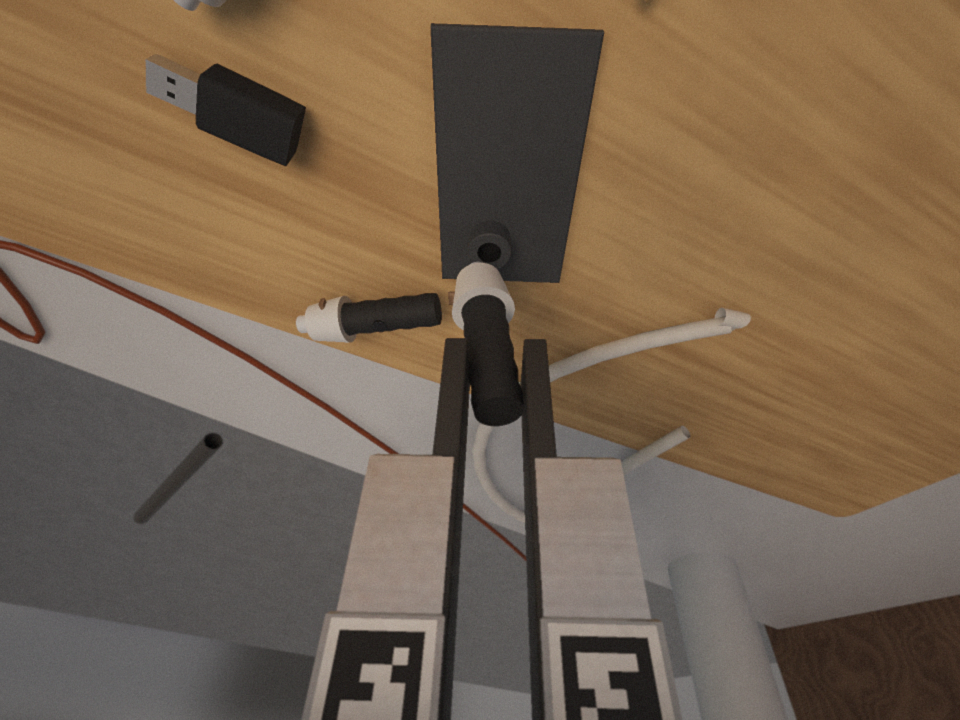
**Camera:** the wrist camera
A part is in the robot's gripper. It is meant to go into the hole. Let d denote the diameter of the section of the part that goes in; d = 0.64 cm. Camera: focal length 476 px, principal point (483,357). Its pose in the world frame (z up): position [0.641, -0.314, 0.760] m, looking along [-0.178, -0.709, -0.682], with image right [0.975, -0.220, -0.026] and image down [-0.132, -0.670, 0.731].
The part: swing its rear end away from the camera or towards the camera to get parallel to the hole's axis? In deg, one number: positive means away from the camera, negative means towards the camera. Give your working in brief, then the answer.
Leading end at (477,270)
50 mm back along its center line: (498,406)
If it were straight, that would be at (469,406)
The difference has a component of 0.4 px away from the camera
At about 2.73 px/mm, that's 0.4 / 2.73 = 0.1 mm
Its rear end leans asin(0.1 / 50) = 0° that way
Final answer: 0

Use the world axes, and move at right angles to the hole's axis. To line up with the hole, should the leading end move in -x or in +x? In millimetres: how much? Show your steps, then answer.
Move right ≈ 3.4 mm, along [0.97, -0.25, 0.00]
Move away from the camera ≈ -0.2 mm, along [-0.25, -0.97, 0.00]
x: 3.4 × 0.97 + -0.2 × -0.25 = 3.3 mm
Final answer: +x, 3.3 mm

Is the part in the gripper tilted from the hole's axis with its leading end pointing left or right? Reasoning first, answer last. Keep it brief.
Leading end at (477,270)
50 mm back along its center line: (498,406)
If it were straight, that would be at (469,406)
The difference has a component of 29.0 px right
At about 4.49 px/mm, that's 29.0 / 4.49 = 6.5 mm
Its rear end leans asin(6.5 / 50) = 7° that way, so its leading end points left
Final answer: left

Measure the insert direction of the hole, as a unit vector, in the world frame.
[0.00, 0.00, -1.00]

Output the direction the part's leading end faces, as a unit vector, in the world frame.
[-0.12, 0.04, -0.99]

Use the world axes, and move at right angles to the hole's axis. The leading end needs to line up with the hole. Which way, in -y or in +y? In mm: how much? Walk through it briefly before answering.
Move right ≈ 3.4 mm, along [0.97, -0.25, 0.00]
Move away from the camera ≈ -0.2 mm, along [-0.25, -0.97, 0.00]
y: 3.4 × -0.25 + -0.2 × -0.97 = -0.7 mm
Final answer: -y, 0.7 mm

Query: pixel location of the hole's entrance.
(489,253)

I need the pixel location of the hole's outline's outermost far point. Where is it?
(488,262)

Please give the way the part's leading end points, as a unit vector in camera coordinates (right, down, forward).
[-0.10, -0.73, 0.67]

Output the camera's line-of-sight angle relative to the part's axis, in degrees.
37 degrees

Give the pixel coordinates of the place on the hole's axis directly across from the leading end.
(488,270)

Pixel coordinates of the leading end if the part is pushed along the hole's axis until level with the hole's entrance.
(478,253)
